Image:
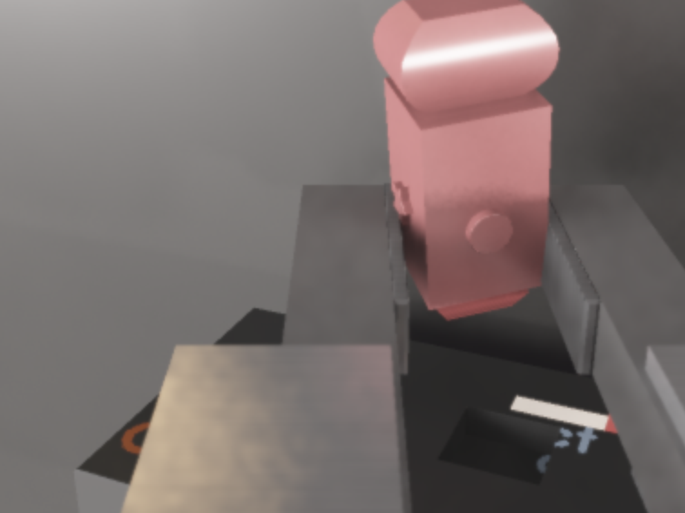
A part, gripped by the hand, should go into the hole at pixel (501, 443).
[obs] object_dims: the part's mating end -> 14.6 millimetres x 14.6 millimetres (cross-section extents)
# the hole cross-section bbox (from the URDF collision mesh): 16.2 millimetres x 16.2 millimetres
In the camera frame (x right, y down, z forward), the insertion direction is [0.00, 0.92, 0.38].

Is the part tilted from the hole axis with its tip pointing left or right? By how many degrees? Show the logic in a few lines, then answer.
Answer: Tip at (468, 293)
30 mm back along its center line: (465, 130)
If it were straight, that would be at (477, 116)
The difference has a component of 10.7 px left
At about 6.75 px/mm, that's 10.7 / 6.75 = 1.6 mm
Its tail end leans asin(1.6 / 30) = 3° that way, so its tip points right
So: 3 degrees right

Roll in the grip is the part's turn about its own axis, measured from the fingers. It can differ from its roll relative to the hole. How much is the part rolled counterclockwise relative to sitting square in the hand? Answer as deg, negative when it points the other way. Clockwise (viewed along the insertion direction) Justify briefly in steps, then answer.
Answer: Across its tip, its midline runs from (436, 300) to (499, 286)
Square in the fingers, that would run from (435, 295) to (501, 291)
So it's rolled about 14° counterclockwise
So: 14

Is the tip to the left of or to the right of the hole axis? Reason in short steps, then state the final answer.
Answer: Tip at (468, 293), hole at (501, 443)
Gap along the axis ≈ 21.0 mm
Pushed straight in, it lands at (462, 403)
Its miss has a component of 40.6 px left
Scale that way ≈ 6.09 px/mm
Offset = 40.6 / 6.09 = 6.7 mm
So: left

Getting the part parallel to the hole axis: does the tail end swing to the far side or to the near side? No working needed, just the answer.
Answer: far side

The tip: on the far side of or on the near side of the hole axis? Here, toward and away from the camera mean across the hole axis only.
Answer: far side

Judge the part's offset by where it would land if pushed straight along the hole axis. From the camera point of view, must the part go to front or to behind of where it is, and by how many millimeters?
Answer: To front, 10.5 mm

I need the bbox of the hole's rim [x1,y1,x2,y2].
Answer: [437, 405, 561, 485]

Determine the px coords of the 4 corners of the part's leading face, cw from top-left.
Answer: (426, 282), (487, 268), (511, 305), (447, 320)

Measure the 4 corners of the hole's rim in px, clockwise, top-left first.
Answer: (467, 405), (561, 427), (539, 485), (437, 459)

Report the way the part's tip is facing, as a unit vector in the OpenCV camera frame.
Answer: [0.08, 0.84, 0.53]

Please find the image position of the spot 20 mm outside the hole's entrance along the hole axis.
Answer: (508, 333)
